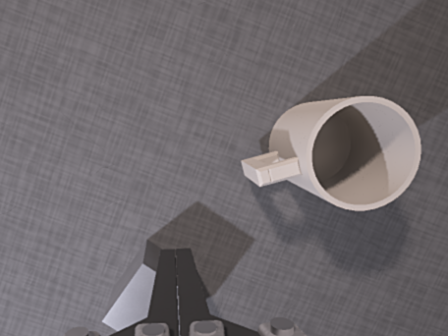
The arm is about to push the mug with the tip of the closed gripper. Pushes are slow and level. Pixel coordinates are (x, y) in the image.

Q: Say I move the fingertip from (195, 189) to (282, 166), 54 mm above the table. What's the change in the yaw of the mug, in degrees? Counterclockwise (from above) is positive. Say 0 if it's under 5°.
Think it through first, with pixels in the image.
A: In the image, it goes mostly right.
The center of mass is at (321, 150). Projected to the push's height, it's at (331, 152).
The push's line passes through the center of mass.
Pushing right, through the center of mass, slides it with almost no turn.
Answer: 0
